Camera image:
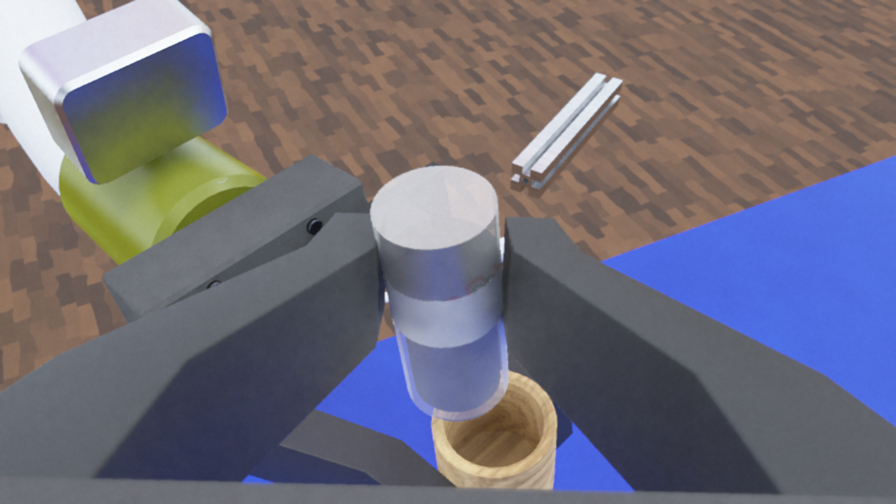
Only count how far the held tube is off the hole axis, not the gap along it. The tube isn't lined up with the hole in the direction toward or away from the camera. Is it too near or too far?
Too far

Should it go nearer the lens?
Yes

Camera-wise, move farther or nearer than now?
Nearer

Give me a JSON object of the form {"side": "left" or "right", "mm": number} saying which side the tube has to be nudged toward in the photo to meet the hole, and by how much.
{"side": "right", "mm": 6.7}
